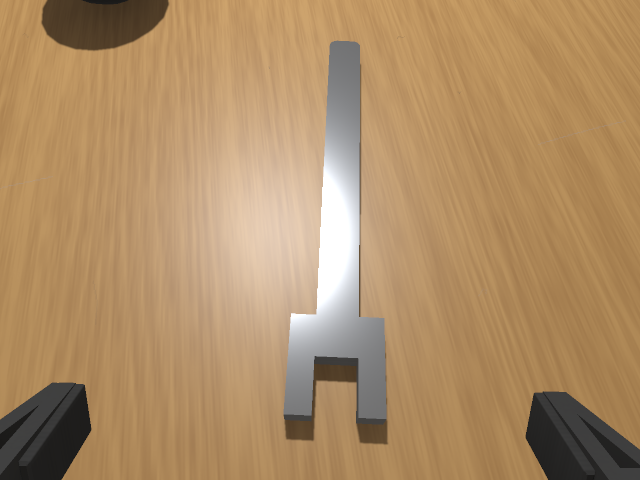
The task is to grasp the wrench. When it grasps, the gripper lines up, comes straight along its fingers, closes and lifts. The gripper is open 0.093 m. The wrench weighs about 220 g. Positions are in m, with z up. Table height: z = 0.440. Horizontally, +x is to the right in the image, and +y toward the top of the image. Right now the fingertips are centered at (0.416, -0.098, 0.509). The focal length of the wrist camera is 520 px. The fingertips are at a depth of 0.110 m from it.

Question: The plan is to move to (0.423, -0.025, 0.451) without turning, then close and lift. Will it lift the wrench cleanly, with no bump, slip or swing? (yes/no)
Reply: yes
